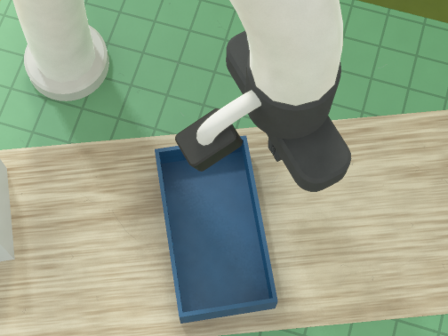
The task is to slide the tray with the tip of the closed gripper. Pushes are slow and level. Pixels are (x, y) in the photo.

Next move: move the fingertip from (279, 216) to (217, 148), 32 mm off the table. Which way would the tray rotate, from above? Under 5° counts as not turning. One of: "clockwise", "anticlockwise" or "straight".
anticlockwise
